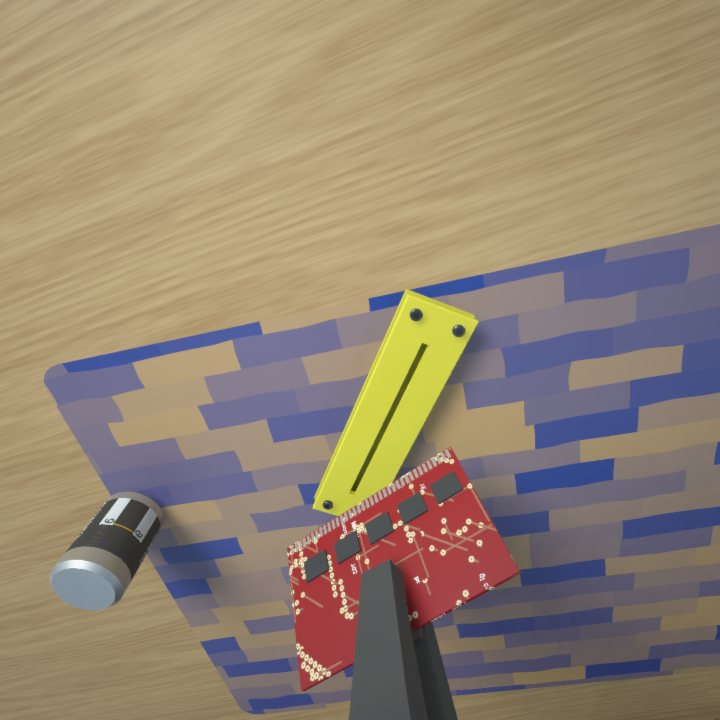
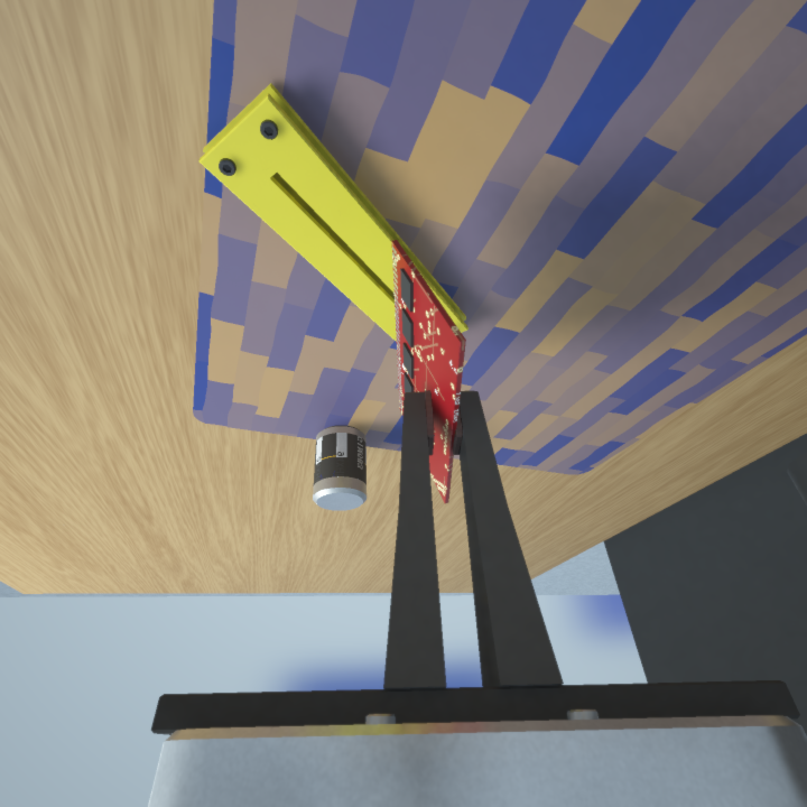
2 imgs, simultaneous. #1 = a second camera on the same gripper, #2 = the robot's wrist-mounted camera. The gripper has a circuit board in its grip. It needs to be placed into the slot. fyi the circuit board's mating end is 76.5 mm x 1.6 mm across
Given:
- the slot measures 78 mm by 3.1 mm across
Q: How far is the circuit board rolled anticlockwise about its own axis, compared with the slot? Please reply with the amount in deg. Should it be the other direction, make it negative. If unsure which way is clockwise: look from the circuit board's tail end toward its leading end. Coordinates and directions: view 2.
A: -34
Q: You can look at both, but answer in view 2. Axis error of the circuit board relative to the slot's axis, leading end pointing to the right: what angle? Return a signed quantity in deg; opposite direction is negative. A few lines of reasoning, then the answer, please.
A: Leading end at (398, 338)
30 mm back along its center line: (431, 399)
If it were straight, that would be at (403, 409)
The difference has a component of 27.7 px to the right
At about 3.19 px/mm, that's 27.7 / 3.19 = 8.7 mm
Its tail end leans asin(8.7 / 30) = 17° that way, so its leading end points to the left
Answer: -17
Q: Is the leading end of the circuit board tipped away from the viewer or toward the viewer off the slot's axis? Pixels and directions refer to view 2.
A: Away
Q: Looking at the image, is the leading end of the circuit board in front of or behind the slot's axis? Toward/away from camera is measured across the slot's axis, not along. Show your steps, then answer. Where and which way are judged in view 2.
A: View 2: leading end at (398, 338), slot at (359, 262)
View 1: leading end at (366, 499), slot at (385, 426)
Let g be the gap along the axis, d the offset away from view 2's camera, and s the offset to the right in view 2
s ≈ 12.5 mm
In view 2 it looks 25.5 mm out along the axis: 0.63 g + 0.78 d - 0.05 s = 25.5
In view 1 it looks -9.2 mm across the axis (right is positive): -0.87 d + 0.49 s = -9.2
Solving: g = 19.7 mm, d = 17.6 mm
Answer: Behind
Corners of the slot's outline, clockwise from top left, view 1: (421, 343), (429, 346), (355, 494), (349, 492)
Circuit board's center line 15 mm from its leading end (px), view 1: (376, 535)
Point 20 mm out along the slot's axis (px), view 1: (387, 457)
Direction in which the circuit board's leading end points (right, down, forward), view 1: [-0.23, -0.55, 0.80]
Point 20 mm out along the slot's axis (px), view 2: (359, 303)
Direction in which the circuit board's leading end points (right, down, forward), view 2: [-0.34, -0.70, 0.63]
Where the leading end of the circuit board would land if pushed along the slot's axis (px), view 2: (395, 299)
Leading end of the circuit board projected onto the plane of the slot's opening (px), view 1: (366, 465)
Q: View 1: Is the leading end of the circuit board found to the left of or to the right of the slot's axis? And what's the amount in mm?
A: 8.4 mm left
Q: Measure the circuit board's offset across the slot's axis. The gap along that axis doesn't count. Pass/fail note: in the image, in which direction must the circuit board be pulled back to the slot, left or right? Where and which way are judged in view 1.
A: Right
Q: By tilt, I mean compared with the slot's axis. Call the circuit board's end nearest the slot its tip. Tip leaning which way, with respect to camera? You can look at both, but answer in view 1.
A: Toward the camera.
